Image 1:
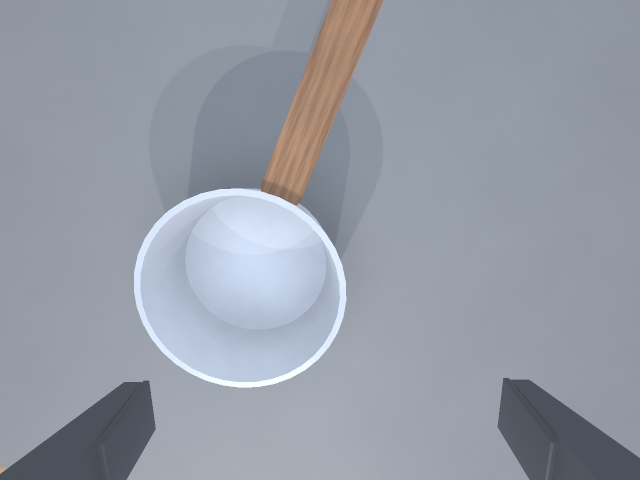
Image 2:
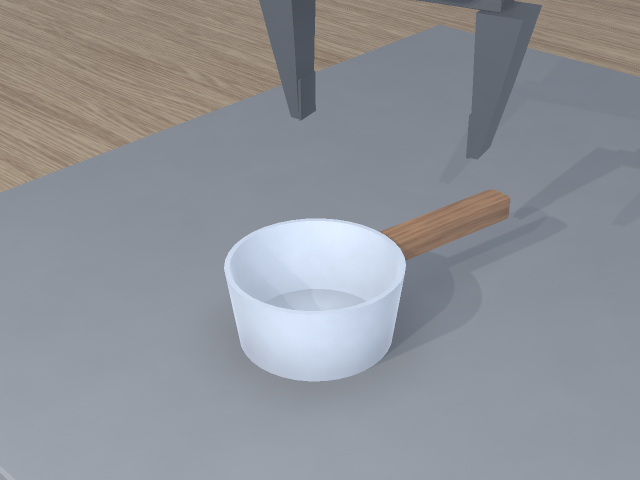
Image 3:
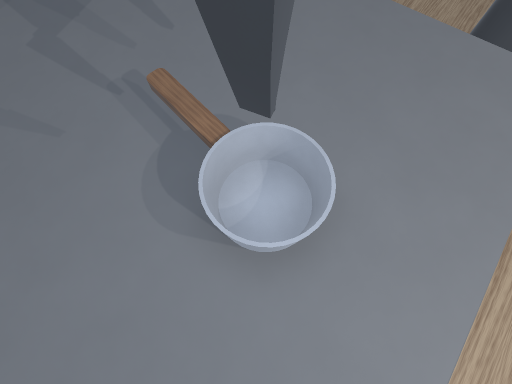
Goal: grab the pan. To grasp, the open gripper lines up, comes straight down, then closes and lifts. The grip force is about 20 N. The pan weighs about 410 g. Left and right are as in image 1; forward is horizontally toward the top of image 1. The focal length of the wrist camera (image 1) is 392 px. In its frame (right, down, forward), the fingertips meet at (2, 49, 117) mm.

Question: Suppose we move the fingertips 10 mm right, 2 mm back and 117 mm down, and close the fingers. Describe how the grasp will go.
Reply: It's held firmly, and lifts cleanly.

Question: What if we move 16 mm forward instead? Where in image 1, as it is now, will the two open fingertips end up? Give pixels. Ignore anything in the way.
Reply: (147, 358) and (505, 355)

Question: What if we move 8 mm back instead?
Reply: (156, 427) and (496, 426)
